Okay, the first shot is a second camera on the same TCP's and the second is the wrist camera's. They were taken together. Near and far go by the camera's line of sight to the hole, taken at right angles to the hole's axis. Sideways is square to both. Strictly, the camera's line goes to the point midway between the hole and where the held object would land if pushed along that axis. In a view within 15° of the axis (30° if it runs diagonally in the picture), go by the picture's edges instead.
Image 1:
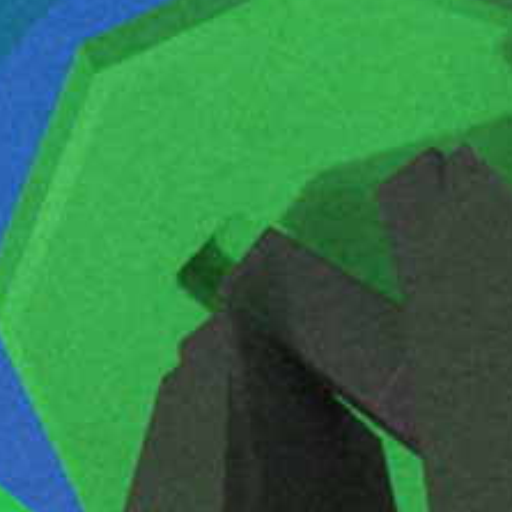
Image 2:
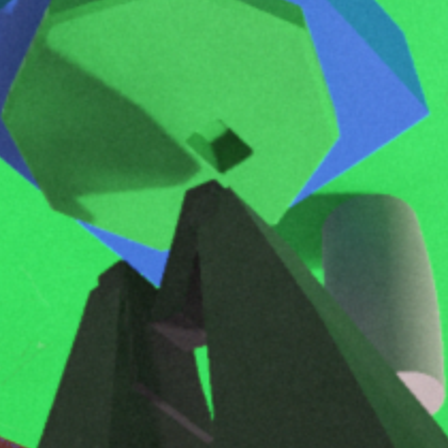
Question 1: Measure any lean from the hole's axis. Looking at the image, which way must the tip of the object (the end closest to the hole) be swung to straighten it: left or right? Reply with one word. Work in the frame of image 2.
left
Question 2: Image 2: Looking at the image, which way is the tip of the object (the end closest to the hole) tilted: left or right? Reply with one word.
right
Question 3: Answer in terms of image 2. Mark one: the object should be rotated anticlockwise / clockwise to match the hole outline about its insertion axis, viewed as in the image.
anticlockwise
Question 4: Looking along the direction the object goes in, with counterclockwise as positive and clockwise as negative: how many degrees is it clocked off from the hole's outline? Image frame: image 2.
-2°
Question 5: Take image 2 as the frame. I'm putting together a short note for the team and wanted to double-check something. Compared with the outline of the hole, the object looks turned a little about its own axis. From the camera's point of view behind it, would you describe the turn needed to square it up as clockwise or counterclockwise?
Counterclockwise
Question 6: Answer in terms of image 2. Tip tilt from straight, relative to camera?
9° toward the camera.
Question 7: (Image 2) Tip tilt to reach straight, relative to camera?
9° away from the camera.
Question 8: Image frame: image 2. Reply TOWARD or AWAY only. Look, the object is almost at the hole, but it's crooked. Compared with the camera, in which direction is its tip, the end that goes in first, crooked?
TOWARD
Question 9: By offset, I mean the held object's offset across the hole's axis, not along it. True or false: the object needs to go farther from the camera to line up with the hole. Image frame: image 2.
False
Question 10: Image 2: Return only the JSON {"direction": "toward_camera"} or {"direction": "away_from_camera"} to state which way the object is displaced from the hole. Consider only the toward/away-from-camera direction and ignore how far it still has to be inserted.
{"direction": "away_from_camera"}
